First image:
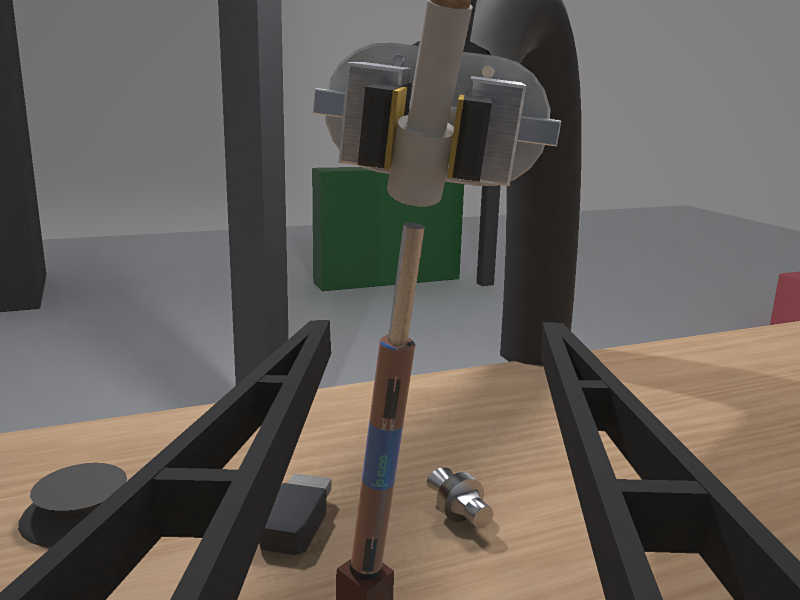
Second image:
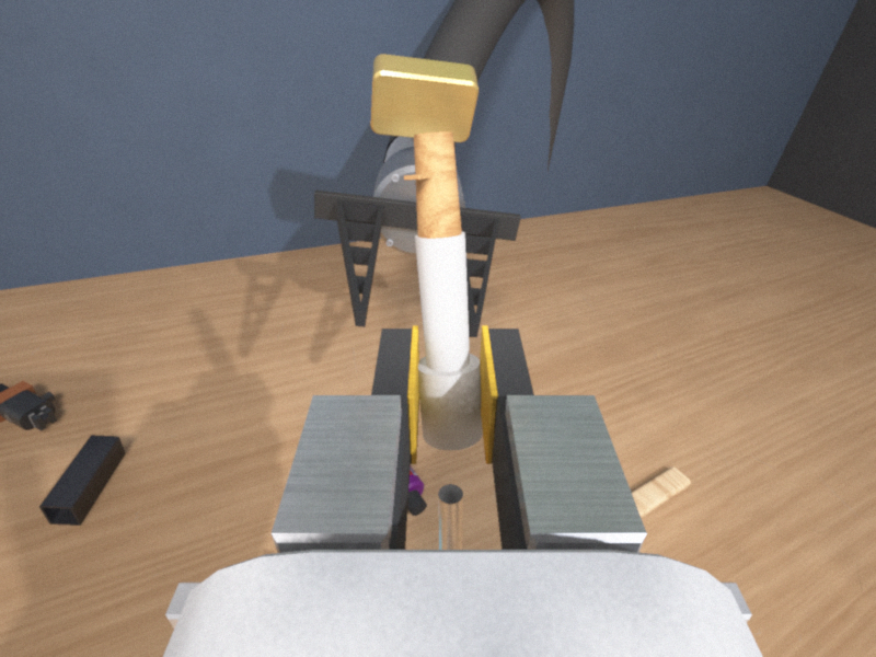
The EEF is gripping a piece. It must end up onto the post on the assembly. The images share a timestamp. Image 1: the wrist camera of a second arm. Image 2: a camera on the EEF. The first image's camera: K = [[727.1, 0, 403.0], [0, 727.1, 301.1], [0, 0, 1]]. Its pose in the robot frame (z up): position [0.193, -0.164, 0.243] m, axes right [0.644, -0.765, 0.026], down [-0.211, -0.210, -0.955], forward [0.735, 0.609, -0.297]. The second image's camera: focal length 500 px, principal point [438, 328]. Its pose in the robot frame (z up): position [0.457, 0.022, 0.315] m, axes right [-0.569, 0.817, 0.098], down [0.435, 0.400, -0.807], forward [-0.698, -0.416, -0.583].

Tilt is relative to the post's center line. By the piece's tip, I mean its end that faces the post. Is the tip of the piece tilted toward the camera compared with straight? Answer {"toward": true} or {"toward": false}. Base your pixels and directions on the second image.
{"toward": true}
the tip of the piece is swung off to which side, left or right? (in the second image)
right
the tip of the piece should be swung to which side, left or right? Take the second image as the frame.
left
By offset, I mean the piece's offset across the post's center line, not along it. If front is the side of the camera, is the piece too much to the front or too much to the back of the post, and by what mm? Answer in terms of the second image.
Too much to the back, 10.1 mm.
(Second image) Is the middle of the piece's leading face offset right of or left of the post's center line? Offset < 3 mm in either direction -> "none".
none
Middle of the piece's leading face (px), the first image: [414, 193]
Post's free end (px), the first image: [414, 225]
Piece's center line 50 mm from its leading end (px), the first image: [444, 28]
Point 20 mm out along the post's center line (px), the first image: [422, 165]
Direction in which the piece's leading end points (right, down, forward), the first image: [-0.16, 0.81, 0.57]
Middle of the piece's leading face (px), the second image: [452, 434]
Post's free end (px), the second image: [450, 493]
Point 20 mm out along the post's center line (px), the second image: [450, 441]
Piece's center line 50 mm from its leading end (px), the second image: [441, 261]
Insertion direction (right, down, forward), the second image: [0.01, 0.85, 0.52]
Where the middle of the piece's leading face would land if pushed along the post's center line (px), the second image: [452, 466]
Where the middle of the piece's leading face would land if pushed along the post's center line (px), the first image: [408, 233]
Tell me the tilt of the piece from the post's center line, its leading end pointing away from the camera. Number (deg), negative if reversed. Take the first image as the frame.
12
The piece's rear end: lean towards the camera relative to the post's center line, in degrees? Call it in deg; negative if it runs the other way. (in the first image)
12
